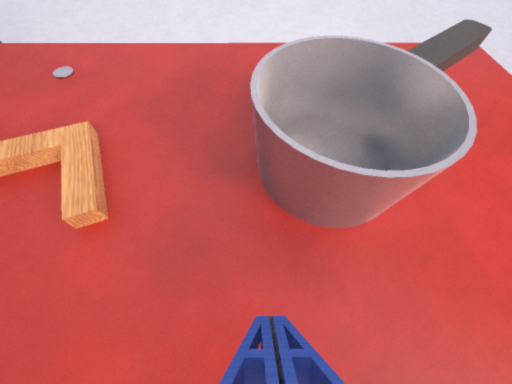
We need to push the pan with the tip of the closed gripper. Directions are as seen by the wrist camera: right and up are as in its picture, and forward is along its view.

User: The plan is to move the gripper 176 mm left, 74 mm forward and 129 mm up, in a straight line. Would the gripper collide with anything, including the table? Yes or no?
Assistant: No

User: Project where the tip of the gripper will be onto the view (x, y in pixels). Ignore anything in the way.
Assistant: (18, 87)

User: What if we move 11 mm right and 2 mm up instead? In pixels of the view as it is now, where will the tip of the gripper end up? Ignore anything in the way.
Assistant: (296, 317)

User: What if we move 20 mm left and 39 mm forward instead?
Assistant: (232, 286)
